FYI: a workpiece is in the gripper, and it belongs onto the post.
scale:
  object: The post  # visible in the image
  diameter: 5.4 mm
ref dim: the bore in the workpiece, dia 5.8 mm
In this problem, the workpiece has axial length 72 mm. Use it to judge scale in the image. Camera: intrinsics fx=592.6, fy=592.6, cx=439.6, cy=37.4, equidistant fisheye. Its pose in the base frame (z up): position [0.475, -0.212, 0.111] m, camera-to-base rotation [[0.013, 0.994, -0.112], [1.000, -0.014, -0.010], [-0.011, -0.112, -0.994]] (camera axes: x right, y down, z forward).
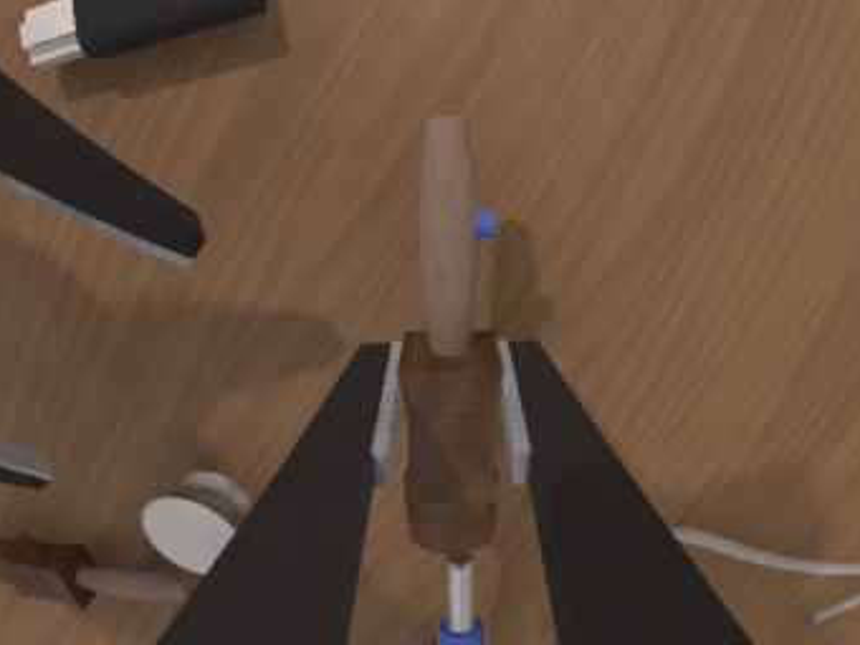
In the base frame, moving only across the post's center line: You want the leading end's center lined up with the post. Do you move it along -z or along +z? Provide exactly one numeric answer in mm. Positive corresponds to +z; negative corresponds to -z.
+0.1

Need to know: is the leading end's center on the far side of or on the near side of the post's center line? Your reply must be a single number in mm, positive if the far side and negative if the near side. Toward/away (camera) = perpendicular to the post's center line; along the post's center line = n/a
+0.1

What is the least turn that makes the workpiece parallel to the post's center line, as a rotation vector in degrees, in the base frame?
[0, -1, 0]

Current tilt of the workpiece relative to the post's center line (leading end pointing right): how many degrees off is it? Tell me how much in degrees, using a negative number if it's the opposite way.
0

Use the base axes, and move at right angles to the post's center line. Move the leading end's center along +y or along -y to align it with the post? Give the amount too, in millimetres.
+y, 1.5 mm

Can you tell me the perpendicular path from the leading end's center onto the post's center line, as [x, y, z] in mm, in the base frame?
[0.0, 1.5, 0.1]

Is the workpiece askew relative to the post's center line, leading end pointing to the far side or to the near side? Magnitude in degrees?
Far side, 1 degree

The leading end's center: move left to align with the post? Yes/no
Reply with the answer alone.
No

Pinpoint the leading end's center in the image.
x=451, y=528

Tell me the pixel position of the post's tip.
x=460, y=557

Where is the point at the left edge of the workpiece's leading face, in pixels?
x=407, y=527

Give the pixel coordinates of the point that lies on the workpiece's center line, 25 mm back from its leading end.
x=450, y=413

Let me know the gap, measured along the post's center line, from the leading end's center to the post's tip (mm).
7.8 mm

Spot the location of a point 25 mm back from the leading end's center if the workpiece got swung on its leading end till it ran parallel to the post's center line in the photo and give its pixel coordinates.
x=450, y=413

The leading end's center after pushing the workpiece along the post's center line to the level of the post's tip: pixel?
x=451, y=557
